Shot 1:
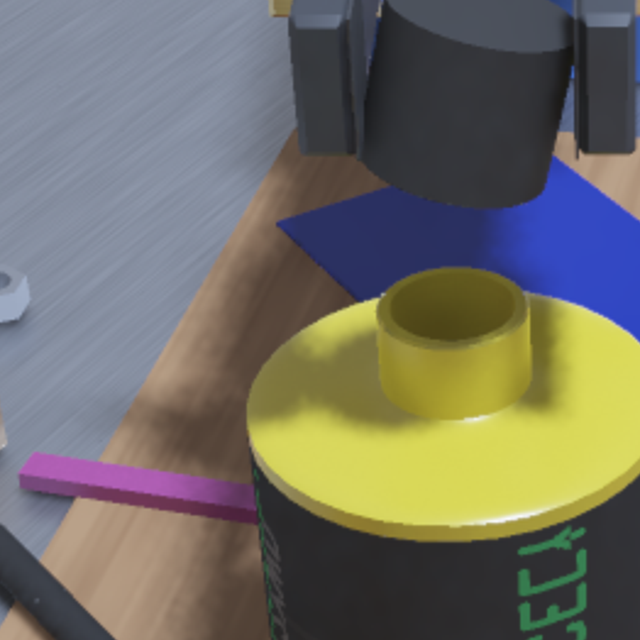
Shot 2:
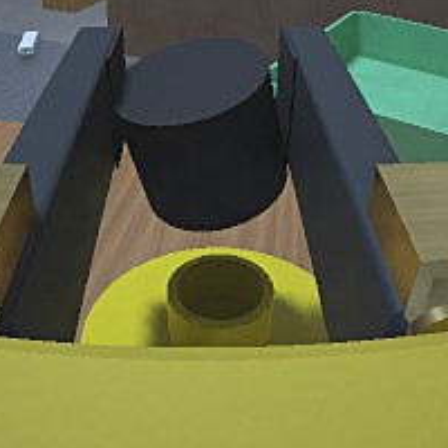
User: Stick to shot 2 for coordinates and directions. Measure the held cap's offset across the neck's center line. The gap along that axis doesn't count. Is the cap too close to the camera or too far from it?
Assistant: Too far
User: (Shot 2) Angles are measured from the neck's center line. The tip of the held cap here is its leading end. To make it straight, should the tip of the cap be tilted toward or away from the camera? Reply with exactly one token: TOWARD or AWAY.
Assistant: TOWARD
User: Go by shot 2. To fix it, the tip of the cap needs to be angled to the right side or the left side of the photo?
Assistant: It needs to be angled to the left side.
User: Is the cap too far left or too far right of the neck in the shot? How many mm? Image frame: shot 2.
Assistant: Left, 1.2 mm
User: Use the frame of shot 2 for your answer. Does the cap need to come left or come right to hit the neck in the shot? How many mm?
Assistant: Right, 1.2 mm
